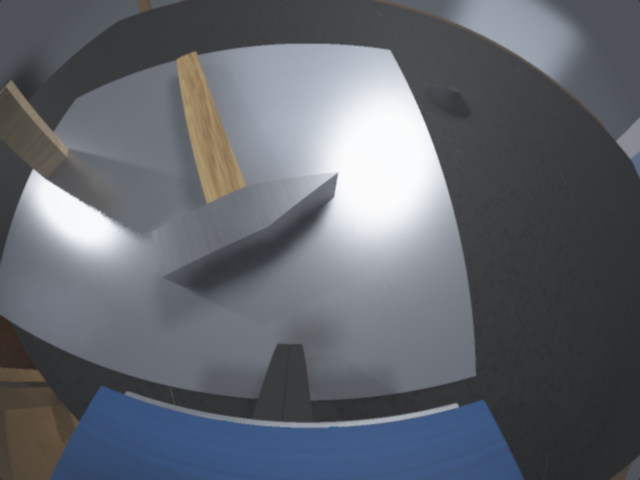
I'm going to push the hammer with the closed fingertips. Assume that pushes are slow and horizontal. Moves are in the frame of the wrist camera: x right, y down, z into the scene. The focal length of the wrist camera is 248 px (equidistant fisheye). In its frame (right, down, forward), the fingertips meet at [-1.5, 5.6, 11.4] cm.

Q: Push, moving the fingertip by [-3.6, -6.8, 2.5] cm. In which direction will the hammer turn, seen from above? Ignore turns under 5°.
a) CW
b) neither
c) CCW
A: b
